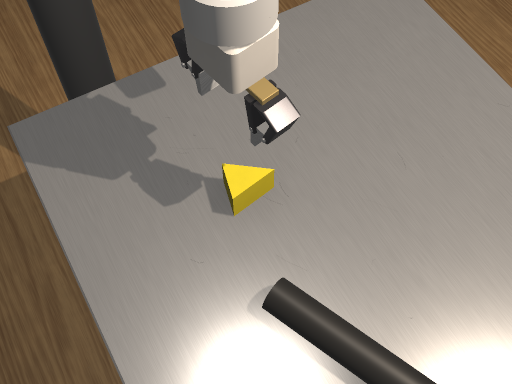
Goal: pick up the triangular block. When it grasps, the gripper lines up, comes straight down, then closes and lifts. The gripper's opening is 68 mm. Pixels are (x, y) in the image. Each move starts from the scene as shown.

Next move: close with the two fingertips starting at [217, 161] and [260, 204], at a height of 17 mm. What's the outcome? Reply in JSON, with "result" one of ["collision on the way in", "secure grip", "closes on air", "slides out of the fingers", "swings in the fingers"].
{"result": "secure grip"}

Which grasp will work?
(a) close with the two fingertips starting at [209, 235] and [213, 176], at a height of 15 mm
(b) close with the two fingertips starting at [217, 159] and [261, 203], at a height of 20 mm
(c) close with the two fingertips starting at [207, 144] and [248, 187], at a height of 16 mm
(b)

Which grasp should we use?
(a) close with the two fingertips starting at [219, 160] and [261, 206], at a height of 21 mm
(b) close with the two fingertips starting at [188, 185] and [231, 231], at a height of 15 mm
(a)
